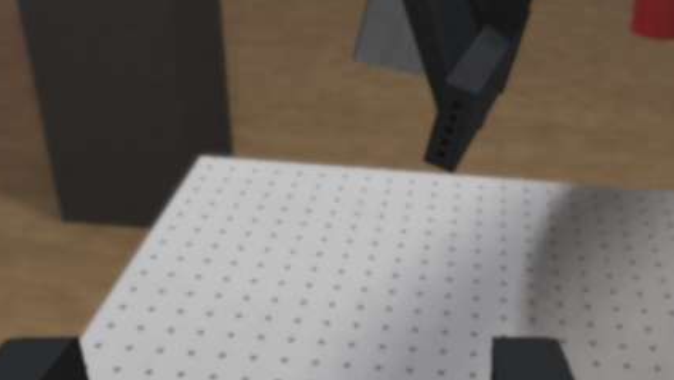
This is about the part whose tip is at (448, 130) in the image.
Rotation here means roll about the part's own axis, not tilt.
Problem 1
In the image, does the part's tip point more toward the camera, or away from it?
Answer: Toward

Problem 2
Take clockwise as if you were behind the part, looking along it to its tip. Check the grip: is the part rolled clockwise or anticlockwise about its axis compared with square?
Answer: Clockwise

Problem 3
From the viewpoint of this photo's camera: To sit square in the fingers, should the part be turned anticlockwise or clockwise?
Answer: Clockwise
